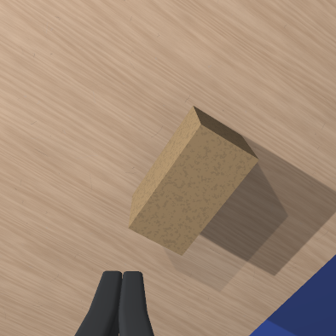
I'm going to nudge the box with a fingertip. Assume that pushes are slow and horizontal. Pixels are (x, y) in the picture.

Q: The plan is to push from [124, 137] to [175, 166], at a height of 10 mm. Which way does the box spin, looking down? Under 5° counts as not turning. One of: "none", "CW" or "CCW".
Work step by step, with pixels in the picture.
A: In the picture, it goes mostly right.
The center of mass is at [187, 179]. Projected to the push's height, it's at [185, 171].
The push's line passes through the center of mass.
Pushing right, through the center of mass, slides it with almost no turn.
Answer: none
